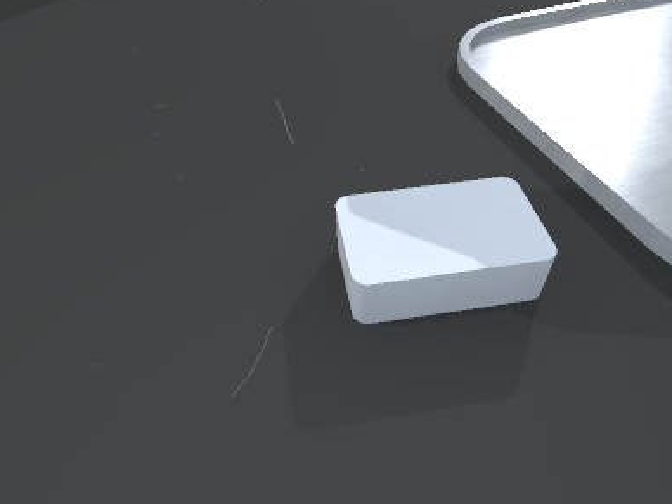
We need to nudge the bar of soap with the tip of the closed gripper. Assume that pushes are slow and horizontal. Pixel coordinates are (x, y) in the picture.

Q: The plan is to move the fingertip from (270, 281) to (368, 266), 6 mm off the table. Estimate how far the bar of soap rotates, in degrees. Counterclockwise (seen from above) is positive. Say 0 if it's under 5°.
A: 0
